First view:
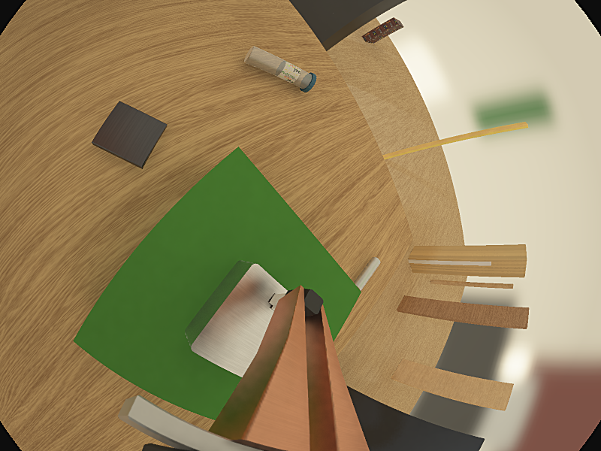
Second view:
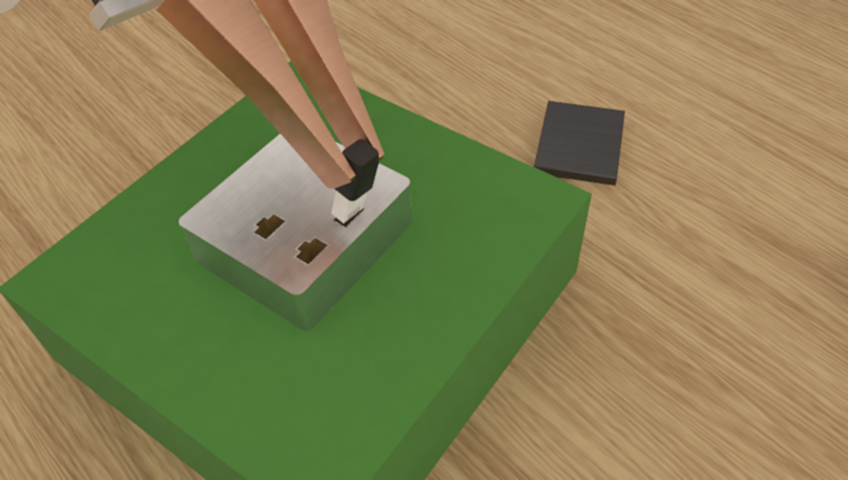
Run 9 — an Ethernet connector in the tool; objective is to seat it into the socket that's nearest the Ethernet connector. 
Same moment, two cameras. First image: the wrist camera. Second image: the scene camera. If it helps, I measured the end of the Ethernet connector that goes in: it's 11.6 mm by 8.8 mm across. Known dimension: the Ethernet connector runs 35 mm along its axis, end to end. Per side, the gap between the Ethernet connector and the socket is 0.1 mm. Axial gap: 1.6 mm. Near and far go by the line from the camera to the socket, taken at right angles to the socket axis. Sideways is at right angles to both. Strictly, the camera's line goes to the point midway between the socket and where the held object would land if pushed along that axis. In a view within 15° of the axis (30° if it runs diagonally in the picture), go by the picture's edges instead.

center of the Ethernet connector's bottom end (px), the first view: [278, 303]
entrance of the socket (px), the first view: [277, 302]
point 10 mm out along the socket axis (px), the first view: [285, 306]
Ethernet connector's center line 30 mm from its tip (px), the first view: [308, 302]
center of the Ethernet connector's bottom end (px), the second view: [347, 211]
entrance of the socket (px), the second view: [348, 214]
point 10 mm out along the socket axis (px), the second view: [345, 197]
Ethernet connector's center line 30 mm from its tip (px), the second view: [358, 160]
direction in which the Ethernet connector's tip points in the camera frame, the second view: [-0.23, 0.60, 0.77]
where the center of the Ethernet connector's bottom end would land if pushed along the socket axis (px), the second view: [347, 213]
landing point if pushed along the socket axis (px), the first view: [276, 303]

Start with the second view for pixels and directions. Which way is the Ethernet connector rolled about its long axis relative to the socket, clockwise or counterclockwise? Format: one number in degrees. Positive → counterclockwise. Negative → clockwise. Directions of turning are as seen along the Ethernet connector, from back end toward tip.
-3

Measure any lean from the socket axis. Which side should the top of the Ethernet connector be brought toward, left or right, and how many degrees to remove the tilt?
Left, 14°

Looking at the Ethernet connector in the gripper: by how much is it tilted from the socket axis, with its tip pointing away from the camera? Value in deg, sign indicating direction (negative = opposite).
4

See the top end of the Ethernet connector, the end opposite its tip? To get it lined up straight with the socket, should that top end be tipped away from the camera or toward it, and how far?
Away from the camera, 4 degrees.
